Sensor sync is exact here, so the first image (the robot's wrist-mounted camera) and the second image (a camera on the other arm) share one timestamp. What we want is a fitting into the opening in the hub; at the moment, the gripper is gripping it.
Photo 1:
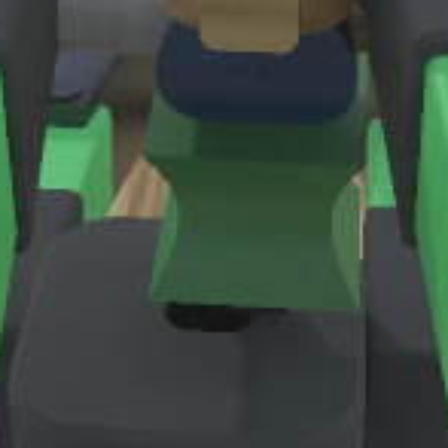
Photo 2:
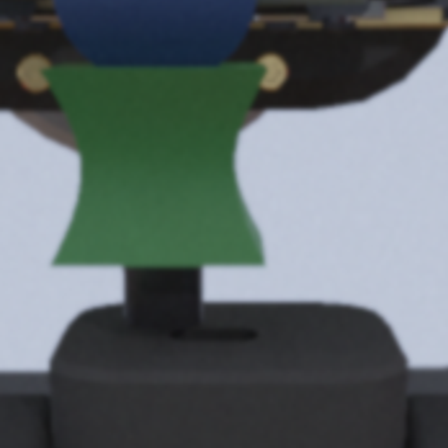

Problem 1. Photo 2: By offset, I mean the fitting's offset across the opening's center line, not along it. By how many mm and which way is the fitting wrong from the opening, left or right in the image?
4.2 mm left
